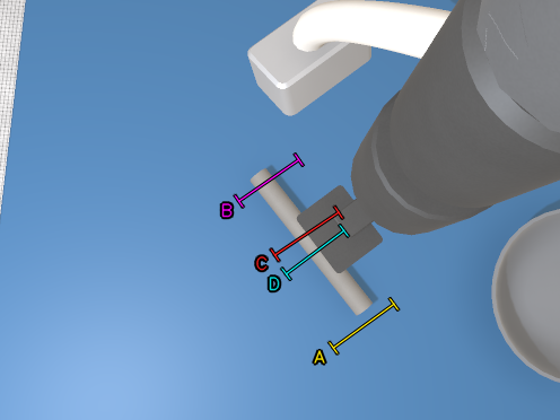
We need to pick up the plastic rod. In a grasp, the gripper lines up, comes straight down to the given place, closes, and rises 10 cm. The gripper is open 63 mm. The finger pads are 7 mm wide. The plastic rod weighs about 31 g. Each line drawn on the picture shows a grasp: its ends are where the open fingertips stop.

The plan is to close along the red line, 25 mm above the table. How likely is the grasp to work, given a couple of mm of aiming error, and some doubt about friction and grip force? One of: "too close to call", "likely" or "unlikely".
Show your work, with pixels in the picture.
Open fingertips: (274, 255) and (338, 212)
Way in: clear.
Between the pads: nothing. They close 8 mm short of it.
Answer: unlikely
